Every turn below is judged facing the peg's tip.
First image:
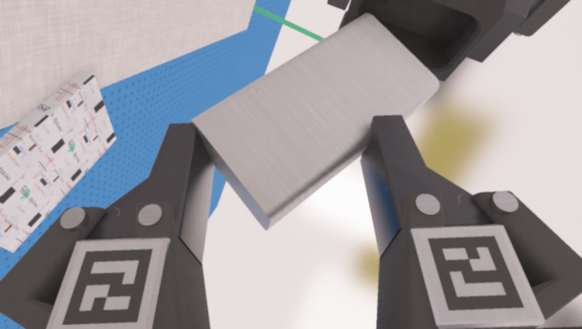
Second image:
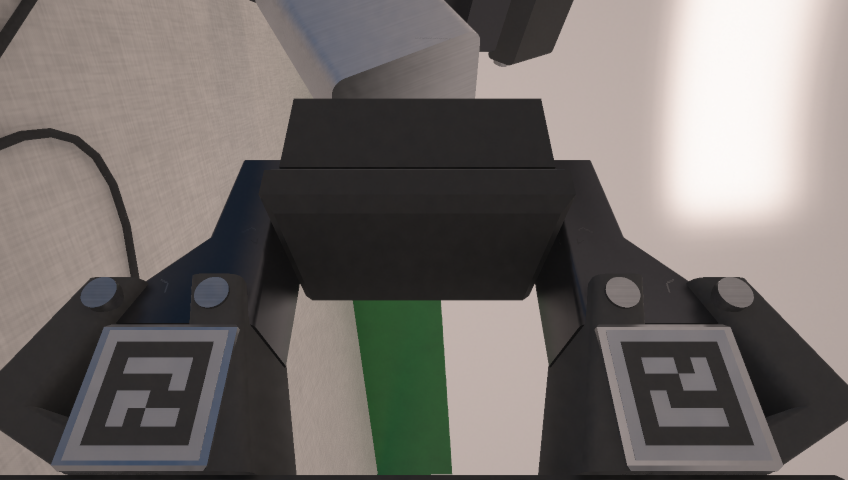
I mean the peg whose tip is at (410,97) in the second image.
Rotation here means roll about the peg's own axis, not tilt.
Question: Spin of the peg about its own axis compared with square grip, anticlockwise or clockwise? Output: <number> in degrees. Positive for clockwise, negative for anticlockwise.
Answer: -12
